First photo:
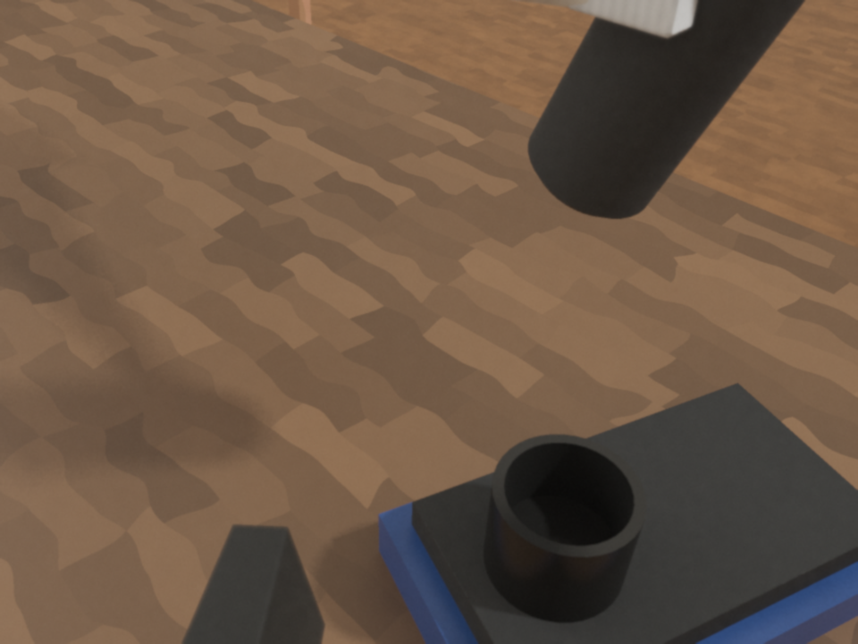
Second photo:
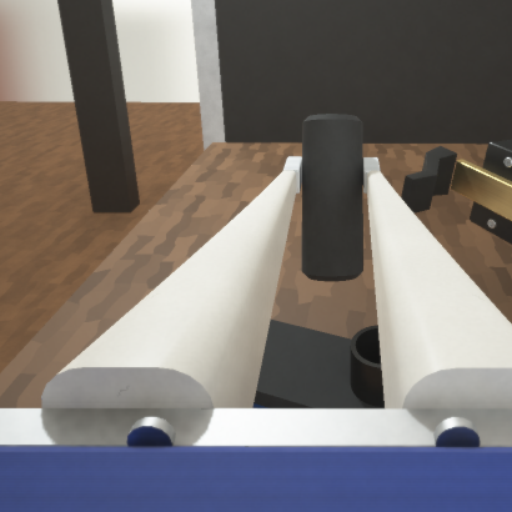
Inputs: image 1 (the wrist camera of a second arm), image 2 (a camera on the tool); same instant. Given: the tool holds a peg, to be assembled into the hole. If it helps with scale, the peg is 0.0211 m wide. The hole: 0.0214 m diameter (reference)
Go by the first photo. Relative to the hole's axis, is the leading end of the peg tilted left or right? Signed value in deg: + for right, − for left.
-19.0

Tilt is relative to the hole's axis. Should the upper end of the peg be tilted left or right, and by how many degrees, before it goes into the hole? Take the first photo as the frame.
Left, 19.0 degrees

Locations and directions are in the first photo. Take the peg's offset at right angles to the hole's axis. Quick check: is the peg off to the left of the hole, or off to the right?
It's off to the left.

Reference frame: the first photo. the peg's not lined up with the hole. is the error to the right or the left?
to the left

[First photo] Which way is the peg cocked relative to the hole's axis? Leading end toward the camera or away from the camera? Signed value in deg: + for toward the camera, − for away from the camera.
-10.5

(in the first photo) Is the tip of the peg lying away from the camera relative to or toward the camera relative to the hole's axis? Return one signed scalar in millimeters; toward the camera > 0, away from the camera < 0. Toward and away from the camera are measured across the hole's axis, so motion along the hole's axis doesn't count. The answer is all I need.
-25.8

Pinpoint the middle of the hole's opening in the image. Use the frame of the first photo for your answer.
(568, 490)

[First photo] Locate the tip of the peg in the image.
(584, 175)

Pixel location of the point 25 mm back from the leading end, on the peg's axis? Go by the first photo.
(670, 44)

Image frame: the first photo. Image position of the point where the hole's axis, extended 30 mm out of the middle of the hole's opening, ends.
(599, 354)

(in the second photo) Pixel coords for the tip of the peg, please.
(332, 276)

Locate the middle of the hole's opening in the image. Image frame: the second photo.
(381, 345)

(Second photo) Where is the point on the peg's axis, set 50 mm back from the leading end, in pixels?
(332, 131)

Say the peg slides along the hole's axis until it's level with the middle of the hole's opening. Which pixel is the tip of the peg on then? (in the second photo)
(333, 379)

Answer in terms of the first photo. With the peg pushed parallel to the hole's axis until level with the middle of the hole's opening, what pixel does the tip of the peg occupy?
(548, 379)

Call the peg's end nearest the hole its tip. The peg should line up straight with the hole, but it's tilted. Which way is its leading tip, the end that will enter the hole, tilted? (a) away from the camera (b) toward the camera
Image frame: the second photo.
b

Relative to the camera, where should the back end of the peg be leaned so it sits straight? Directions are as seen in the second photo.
Toward the camera
